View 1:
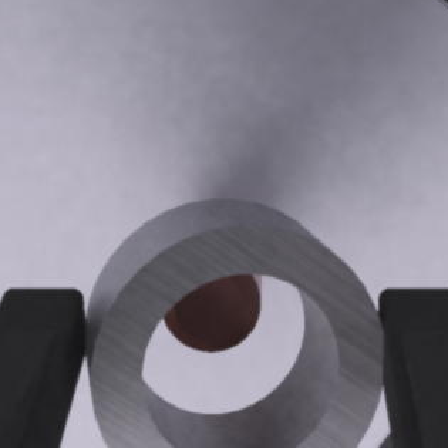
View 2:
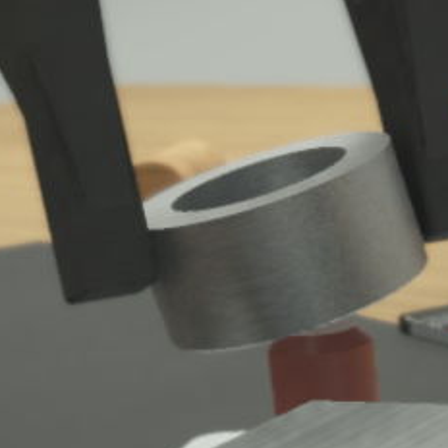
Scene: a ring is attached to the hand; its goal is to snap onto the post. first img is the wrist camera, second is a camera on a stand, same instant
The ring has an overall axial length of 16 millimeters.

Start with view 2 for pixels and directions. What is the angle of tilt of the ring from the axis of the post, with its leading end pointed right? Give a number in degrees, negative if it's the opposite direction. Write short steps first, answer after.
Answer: Leading end at (300, 298)
10 mm back along its center line: (273, 222)
If it were straight, that would be at (290, 218)
The difference has a component of 17.2 px left
At about 8.33 px/mm, that's 17.2 / 8.33 = 2.1 mm
Its rear end leans asin(2.1 / 10) = 12° that way, so its leading end points right
=> 12

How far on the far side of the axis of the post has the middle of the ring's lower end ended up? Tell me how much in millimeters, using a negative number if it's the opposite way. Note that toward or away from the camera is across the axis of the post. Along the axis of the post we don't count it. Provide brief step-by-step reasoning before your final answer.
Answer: View 2: leading end at (300, 298), post at (318, 327)
View 1: leading end at (218, 328), post at (209, 307)
Let g be the gap along the axis, d the offset away from view 2's camera, and s the offset to the right in view 2
s ≈ -1.8 mm
In view 2 it looks 3.8 mm out along the axis: 0.98 g + 0.19 d = 3.8
In view 1 it looks 2.3 mm out along the axis: 0.28 g + 0.95 d - 0.16 s = 2.3
Solving: g = 3.7 mm, d = 1.0 mm
=> 1.0

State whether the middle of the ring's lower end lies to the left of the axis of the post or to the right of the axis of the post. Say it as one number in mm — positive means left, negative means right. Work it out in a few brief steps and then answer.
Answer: Leading end at (300, 298), post at (318, 327)
Gap along the axis ≈ 3.7 mm
Pushed straight on, it lands at (303, 327)
Its miss has a component of 14.6 px left
Scale that way ≈ 8.21 px/mm
Offset = 14.6 / 8.21 = 1.8 mm
=> 1.8

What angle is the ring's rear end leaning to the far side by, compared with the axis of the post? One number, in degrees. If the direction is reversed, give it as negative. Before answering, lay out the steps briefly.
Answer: If it were straight, the ring would be seen about 80° from end-on
It's seen about 76° from end-on
Its rear end leans 80 - 76 = 4° to the near side, so its leading end points to the far side
=> -4
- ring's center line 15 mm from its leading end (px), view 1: (241, 370)
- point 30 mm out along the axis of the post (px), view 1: (192, 391)
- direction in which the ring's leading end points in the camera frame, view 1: [-0.22, -0.11, 0.97]
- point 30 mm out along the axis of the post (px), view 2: (289, 82)
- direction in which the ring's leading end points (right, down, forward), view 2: [0.27, 0.90, 0.33]
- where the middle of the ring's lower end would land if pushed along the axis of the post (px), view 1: (219, 320)

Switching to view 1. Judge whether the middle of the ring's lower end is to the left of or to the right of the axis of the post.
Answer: right

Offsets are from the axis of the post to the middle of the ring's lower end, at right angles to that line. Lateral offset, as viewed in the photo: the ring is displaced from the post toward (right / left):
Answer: Right

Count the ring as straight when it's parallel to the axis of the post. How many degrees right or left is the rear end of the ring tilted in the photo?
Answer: 12° right.

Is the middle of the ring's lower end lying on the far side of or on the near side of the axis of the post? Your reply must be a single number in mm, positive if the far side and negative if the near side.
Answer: 1.4

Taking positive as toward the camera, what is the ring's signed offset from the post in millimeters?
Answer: -1.4 mm
